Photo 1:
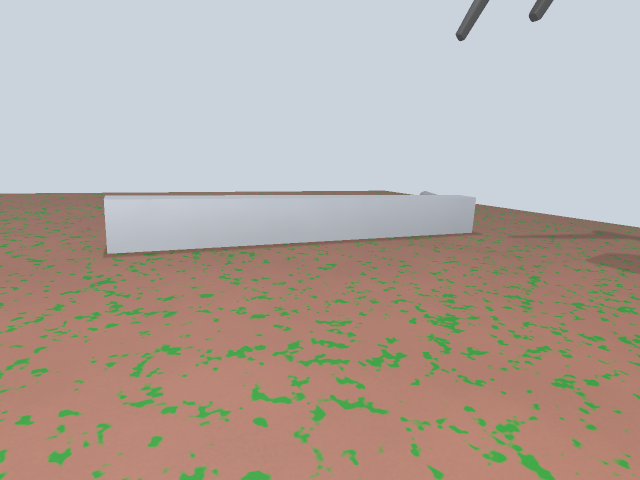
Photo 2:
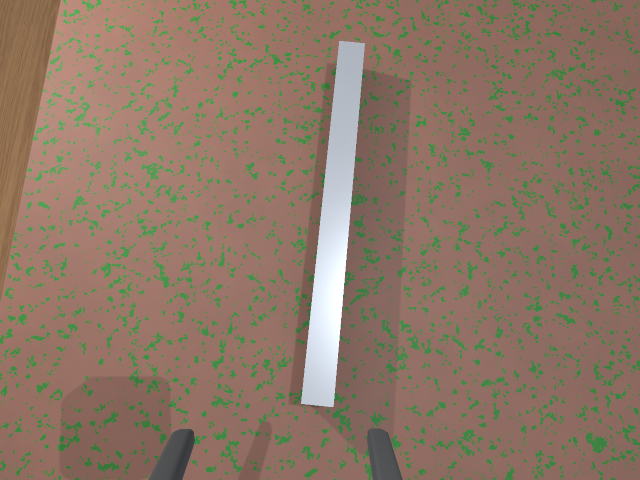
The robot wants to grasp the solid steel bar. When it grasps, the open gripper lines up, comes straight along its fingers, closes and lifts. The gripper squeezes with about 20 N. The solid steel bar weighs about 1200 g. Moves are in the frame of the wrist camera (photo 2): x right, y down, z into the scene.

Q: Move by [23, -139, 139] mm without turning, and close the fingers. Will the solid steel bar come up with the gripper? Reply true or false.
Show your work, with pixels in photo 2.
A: Open fingertips: [294, 125] and [377, 125]
Their height above the table: 52 mm
Way in: clear.
Between the pads: nothing. They close 26 mm short of it.
Answer: false

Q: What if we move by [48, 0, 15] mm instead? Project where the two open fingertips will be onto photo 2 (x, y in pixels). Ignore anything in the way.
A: [342, 415] and [496, 415]

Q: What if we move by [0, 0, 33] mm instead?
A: [220, 395] and [357, 395]

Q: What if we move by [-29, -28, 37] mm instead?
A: [151, 323] and [285, 323]

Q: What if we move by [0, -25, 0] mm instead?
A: [194, 358] and [367, 358]
